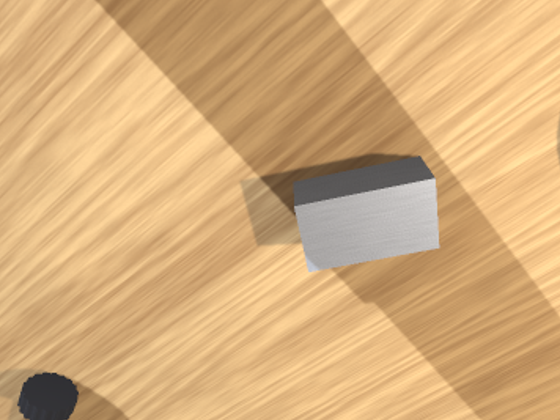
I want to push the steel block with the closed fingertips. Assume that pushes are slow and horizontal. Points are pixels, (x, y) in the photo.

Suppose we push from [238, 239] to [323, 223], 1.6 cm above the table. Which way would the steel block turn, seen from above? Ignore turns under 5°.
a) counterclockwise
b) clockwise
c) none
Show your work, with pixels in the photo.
In the photo, it goes mostly right.
The center of mass is at [364, 214].
The push's line passes through the center of mass.
Pushing right, through the center of mass, slides it with almost no turn.
Answer: c
